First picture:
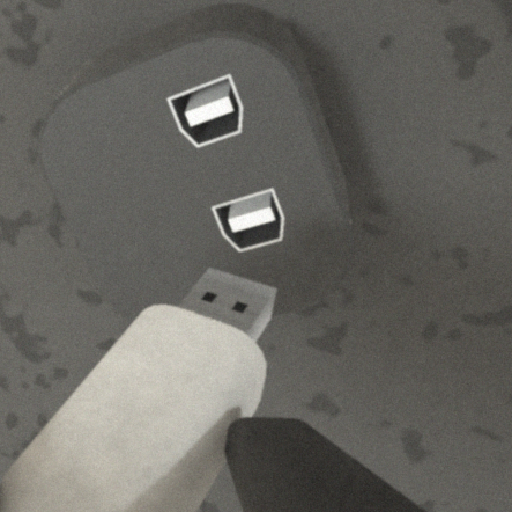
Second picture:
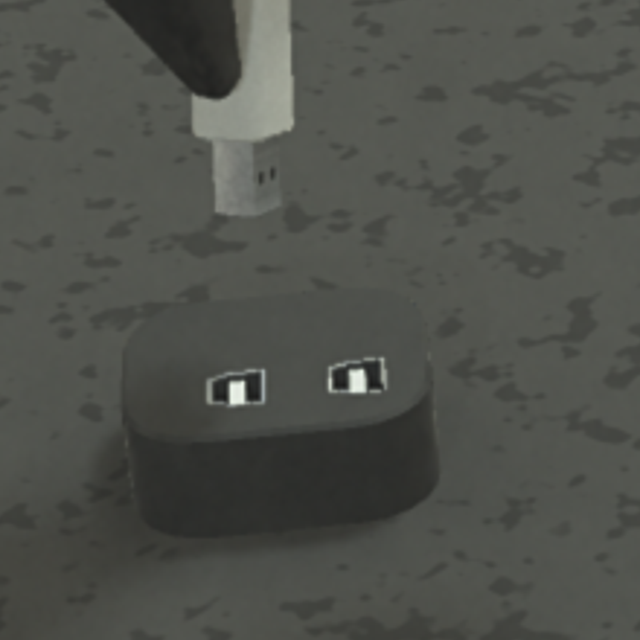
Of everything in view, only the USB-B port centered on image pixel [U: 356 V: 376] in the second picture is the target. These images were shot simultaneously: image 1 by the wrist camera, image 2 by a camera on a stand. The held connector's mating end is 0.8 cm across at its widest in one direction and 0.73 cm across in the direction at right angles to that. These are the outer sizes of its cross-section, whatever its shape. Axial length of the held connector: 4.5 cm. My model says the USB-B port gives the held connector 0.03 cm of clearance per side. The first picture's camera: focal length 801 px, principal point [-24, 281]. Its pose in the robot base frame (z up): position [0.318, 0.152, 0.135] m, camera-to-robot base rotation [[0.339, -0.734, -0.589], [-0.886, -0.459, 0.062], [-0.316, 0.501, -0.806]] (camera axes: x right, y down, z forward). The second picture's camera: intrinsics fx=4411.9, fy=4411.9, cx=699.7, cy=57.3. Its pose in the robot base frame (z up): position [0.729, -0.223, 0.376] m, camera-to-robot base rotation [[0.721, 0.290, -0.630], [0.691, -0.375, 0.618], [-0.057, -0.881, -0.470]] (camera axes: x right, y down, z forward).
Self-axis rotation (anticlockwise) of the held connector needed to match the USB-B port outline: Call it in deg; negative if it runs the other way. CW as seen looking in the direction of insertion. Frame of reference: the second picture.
28
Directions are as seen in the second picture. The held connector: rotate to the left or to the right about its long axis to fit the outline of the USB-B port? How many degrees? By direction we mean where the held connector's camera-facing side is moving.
right, 28°
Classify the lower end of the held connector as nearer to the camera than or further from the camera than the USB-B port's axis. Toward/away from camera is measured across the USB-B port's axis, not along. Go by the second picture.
nearer
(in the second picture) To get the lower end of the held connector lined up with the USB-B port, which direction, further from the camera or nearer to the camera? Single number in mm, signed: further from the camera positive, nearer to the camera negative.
0.8
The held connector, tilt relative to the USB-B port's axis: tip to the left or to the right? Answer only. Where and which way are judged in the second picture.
left
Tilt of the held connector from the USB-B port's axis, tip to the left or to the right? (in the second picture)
left
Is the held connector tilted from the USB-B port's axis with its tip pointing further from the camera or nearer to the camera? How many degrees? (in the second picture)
nearer, 17°
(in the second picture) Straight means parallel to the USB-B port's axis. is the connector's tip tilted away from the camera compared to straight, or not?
no
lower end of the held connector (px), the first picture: [238, 301]
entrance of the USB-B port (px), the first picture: [208, 113]
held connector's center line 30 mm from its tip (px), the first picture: [121, 466]
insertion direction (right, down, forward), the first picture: [0.32, -0.50, 0.81]
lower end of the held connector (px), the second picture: [246, 211]
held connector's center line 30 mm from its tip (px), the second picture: [239, 13]
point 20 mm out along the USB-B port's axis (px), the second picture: [344, 264]
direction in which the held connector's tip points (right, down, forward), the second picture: [0.02, 0.98, 0.18]
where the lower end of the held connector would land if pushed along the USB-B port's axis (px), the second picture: [268, 390]
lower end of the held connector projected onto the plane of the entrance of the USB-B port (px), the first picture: [249, 191]
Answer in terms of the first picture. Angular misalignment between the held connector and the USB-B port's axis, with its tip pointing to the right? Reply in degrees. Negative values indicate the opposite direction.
17
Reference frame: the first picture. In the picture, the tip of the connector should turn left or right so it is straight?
left
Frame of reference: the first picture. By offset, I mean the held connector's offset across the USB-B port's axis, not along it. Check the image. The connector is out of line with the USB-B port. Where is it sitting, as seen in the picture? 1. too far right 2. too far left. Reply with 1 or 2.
1
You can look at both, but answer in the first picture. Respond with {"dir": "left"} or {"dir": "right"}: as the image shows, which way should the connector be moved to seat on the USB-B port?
{"dir": "left"}
